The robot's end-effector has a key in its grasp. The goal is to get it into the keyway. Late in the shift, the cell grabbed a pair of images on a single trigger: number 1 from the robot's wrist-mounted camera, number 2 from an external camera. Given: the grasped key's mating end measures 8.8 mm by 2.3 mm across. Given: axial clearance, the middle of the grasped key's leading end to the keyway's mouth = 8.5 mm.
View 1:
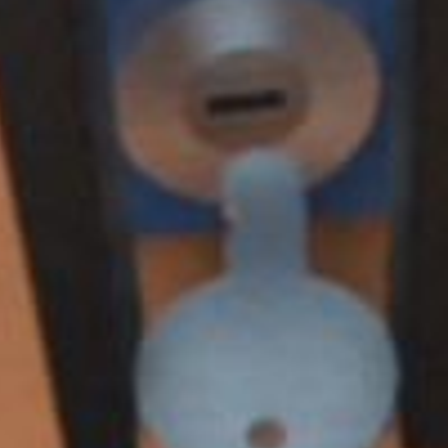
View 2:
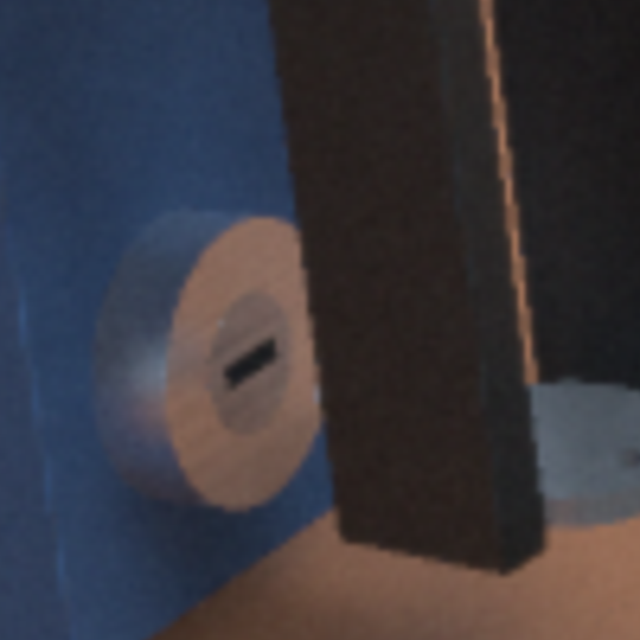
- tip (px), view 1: [261, 156]
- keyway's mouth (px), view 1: [246, 101]
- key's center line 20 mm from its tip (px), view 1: [263, 297]
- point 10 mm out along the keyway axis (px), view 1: [256, 158]
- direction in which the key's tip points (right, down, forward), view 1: [0.02, -0.81, 0.59]
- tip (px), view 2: [324, 379]
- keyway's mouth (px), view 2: [250, 363]
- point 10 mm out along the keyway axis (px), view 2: [331, 373]
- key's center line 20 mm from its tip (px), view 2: [479, 427]
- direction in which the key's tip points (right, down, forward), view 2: [-0.78, -0.20, 0.59]
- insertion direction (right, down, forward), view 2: [-0.83, -0.07, 0.55]
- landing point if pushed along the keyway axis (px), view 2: [256, 370]
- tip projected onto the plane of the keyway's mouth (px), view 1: [253, 109]
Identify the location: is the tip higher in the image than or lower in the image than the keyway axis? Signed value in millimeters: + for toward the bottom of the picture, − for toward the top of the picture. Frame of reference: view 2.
0.7
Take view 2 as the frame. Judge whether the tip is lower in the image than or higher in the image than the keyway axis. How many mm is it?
lower, 0.7 mm
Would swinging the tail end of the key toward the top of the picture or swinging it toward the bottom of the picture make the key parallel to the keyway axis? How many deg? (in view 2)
up, 8 deg
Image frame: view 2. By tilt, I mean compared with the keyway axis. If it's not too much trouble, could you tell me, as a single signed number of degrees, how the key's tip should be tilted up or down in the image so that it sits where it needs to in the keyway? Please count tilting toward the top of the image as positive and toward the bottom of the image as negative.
-8°
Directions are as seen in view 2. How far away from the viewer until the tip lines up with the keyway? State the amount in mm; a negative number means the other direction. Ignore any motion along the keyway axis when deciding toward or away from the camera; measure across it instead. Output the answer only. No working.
-1.1
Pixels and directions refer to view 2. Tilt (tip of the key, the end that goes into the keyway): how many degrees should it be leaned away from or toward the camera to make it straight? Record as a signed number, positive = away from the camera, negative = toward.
-3°
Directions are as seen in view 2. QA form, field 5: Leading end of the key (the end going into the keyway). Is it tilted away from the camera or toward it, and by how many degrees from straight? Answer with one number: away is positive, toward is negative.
3°
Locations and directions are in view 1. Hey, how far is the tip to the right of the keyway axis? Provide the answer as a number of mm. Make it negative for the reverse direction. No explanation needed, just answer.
0.6
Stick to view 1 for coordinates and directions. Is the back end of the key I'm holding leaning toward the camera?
No.
